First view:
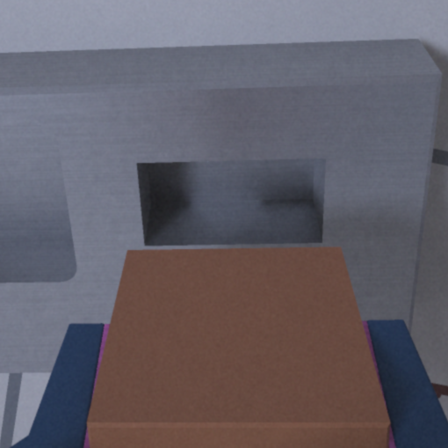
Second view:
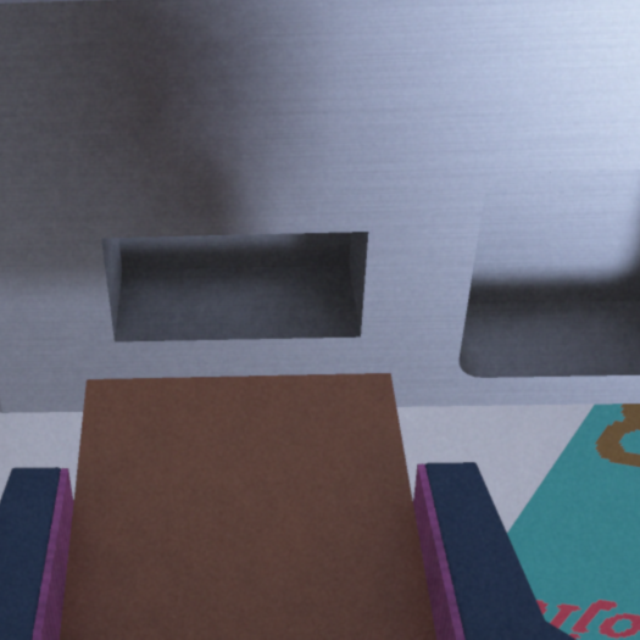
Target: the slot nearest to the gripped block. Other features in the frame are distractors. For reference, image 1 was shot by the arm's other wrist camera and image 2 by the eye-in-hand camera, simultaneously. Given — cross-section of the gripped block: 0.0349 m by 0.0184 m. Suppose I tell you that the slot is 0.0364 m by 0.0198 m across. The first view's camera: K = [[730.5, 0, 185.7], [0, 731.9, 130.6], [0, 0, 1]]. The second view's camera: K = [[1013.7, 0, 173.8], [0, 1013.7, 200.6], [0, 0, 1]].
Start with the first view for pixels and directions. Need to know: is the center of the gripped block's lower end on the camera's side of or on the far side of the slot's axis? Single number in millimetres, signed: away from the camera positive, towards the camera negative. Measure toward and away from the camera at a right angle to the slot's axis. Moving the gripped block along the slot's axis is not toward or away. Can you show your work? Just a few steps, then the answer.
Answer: The first view: leading end at x=234, y=294, slot at x=231, y=203
The second view: leading end at x=238, y=421, slot at x=235, y=289
Let g be the gap along the axis, d the offset away from the first view's camera, and s the offset to the right in the first view
s ≈ 0.0 mm
In the first view it looks 15.2 mm out along the axis: 0.55 g + 0.83 d = 15.2
In the second view it looks 15.9 mm out along the axis: 0.67 g - 0.75 d = 15.9
Solving: g = 25.4 mm, d = 1.5 mm
Final answer: 1.5
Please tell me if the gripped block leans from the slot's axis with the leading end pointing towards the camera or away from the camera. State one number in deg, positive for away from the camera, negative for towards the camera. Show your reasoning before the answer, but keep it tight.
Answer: If it were straight, the gripped block would be seen about 40° from end-on
It's seen about 35° from end-on
Its rear end leans 40 - 35 = 5° towards the camera, so its leading end points away from the camera
Final answer: 5
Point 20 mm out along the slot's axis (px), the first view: x=233, y=267
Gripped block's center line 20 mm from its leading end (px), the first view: x=236, y=375
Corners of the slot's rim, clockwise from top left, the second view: x=101, y=238, x=368, y=231, x=360, y=337, x=114, y=341
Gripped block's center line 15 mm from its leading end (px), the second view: x=242, y=534
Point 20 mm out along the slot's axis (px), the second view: x=238, y=395
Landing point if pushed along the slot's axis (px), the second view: x=235, y=282
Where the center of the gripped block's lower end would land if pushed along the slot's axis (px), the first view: x=231, y=209
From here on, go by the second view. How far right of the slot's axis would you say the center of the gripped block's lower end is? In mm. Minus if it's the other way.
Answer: 0.0
